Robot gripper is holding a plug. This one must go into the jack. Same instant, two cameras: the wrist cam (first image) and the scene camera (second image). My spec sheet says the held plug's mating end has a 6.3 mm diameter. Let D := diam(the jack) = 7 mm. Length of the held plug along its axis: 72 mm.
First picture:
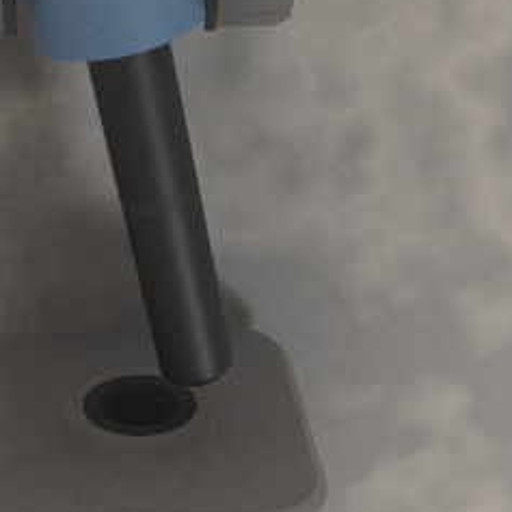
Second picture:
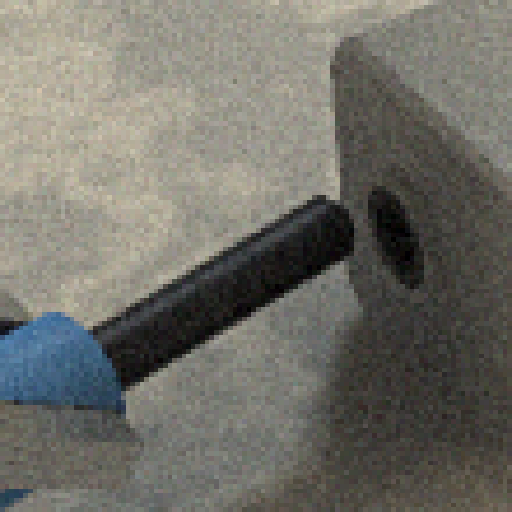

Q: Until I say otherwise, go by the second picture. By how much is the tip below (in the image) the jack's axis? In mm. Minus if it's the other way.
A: -3
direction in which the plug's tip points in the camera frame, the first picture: [0.19, 0.74, 0.65]
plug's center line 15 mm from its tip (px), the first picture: (163, 213)
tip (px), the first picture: (198, 372)
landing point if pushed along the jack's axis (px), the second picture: (367, 210)
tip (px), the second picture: (339, 222)

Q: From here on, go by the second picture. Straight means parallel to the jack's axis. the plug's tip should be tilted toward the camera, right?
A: yes

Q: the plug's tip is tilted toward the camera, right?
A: no
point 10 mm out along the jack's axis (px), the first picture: (137, 301)
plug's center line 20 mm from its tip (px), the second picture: (169, 323)
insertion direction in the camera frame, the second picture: [0.79, -0.26, 0.55]
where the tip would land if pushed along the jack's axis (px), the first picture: (198, 402)

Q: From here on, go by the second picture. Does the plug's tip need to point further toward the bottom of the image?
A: Yes

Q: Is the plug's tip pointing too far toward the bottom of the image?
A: No
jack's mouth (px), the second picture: (395, 238)
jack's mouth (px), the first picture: (140, 404)

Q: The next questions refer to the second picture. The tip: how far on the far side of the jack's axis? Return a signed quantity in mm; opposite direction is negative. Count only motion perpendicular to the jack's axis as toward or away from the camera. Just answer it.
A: 4

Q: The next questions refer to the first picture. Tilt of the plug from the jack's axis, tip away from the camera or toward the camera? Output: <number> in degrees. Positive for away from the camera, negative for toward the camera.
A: 1.0
